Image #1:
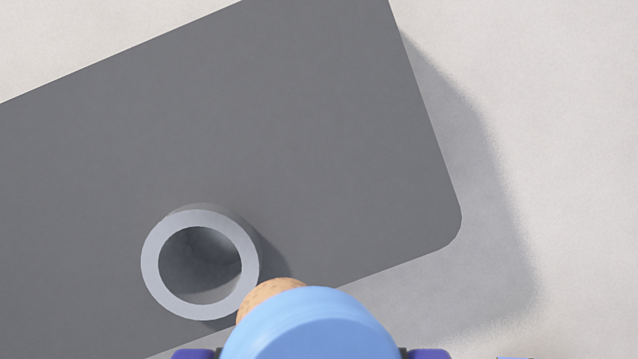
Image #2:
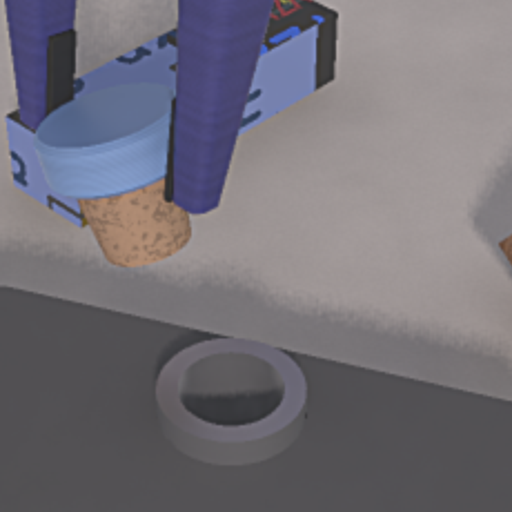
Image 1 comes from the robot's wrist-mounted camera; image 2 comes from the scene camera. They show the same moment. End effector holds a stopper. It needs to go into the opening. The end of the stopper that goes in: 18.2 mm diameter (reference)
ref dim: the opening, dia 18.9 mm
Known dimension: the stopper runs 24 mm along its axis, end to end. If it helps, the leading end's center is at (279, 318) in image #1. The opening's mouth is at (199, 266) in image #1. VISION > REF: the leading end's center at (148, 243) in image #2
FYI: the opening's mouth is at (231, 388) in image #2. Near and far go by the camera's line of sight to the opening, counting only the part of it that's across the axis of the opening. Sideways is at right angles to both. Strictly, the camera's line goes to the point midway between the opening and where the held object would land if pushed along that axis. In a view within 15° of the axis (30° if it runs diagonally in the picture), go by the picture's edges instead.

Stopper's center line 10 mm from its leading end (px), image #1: (293, 346)
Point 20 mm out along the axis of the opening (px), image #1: (173, 309)
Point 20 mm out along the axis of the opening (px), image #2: (231, 301)
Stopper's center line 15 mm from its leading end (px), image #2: (122, 165)
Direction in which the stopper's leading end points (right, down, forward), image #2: [0.22, 0.80, 0.56]
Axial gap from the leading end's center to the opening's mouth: 21.6 mm
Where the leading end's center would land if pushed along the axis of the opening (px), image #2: (153, 337)
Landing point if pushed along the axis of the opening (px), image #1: (287, 270)
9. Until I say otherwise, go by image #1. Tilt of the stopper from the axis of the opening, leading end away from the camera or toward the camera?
Away
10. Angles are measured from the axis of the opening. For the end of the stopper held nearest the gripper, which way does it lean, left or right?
right
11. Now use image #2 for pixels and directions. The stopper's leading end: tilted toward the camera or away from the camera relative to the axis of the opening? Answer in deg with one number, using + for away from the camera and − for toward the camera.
-11
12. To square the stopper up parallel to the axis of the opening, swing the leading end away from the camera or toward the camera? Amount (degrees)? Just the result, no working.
11 deg away
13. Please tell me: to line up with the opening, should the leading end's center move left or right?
Right
